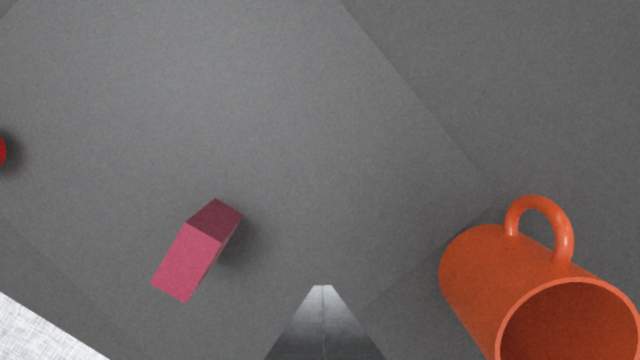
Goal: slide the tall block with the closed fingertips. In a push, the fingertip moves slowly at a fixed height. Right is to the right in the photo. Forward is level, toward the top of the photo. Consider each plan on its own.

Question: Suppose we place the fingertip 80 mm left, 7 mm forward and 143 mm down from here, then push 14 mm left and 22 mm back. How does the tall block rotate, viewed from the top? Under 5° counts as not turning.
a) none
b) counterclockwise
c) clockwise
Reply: b

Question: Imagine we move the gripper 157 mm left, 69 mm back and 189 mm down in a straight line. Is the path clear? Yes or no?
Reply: No
